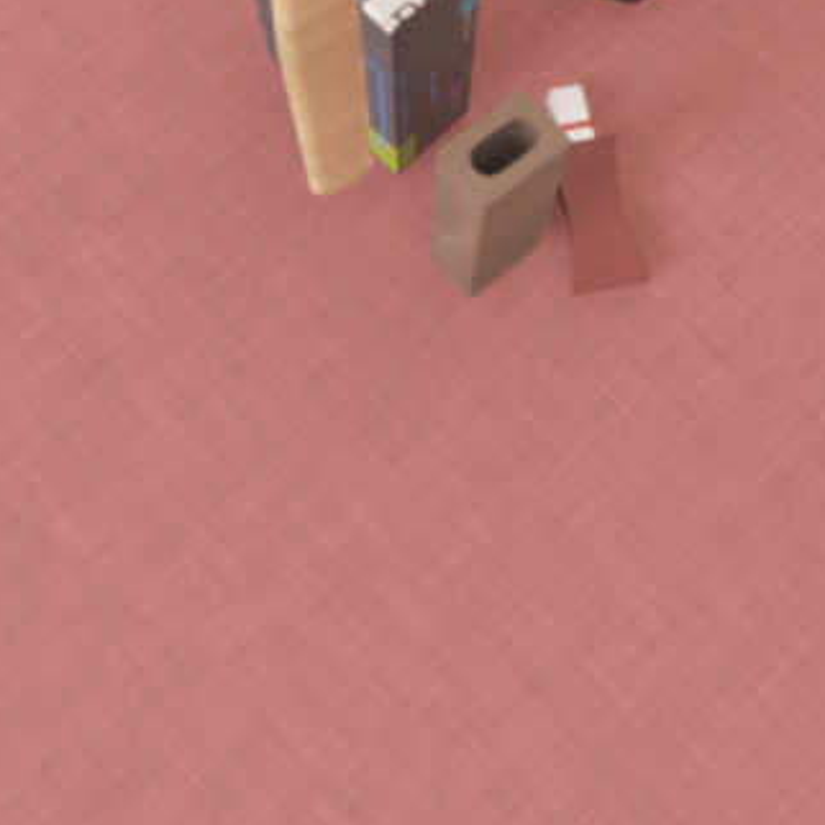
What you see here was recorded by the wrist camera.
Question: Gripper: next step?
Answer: Roll the grasped part 6 degrees counterclockwise, as seen from its top. Shift the grasped part 32 mm right and 14 mm farther from the camera. Then push it straight in.
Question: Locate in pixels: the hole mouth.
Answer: (504, 146)
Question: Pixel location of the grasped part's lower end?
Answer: (342, 179)
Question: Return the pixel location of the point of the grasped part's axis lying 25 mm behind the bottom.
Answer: (333, 122)
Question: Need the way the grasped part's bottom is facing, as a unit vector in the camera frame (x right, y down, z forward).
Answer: [0.01, 0.31, 0.95]
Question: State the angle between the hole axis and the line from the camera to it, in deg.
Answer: 25
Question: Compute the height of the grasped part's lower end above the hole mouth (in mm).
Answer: 13
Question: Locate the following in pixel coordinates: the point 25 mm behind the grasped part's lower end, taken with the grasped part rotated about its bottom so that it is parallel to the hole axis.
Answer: (333, 122)
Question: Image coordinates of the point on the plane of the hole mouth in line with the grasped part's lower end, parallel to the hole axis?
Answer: (346, 205)
